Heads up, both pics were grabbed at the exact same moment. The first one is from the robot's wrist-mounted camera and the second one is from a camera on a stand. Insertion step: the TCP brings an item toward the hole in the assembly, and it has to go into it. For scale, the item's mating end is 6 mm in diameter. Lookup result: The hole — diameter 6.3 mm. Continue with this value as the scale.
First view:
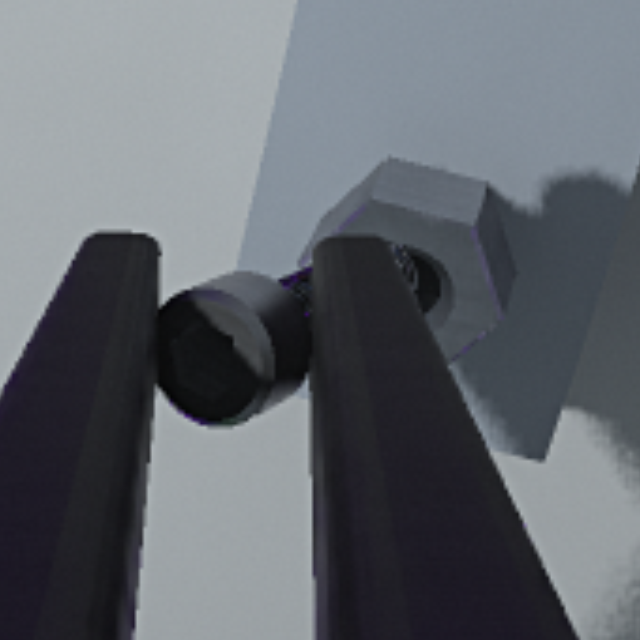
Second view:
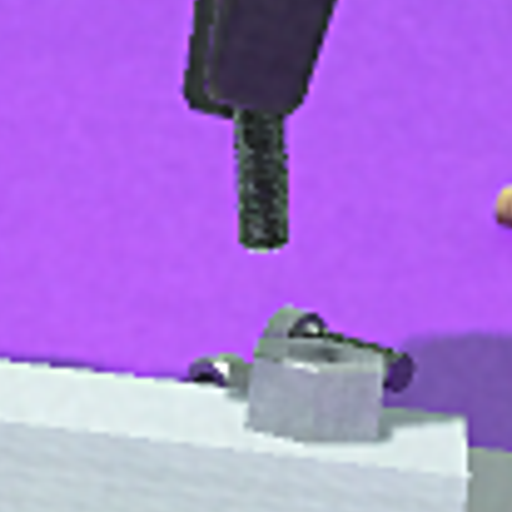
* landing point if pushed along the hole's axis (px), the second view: [251, 346]
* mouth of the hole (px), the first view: [399, 293]
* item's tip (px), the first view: [381, 276]
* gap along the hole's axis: 12.4 mm

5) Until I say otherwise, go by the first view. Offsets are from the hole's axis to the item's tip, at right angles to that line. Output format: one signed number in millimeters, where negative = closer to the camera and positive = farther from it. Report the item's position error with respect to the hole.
-7.7

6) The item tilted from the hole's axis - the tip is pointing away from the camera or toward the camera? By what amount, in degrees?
6.2° away

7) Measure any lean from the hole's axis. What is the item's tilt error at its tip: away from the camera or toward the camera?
The tip is off by 6.2° away from the camera.
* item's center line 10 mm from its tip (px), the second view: [261, 163]
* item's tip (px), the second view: [264, 241]
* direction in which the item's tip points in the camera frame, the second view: [0.06, 0.85, 0.53]
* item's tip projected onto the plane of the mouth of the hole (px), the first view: [409, 207]
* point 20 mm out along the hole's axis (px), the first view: [351, 418]

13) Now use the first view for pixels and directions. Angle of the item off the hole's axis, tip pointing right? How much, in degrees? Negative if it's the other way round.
19.1

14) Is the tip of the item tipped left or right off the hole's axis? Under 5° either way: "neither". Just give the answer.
right
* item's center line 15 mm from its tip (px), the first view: [281, 324]
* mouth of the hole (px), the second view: [320, 353]
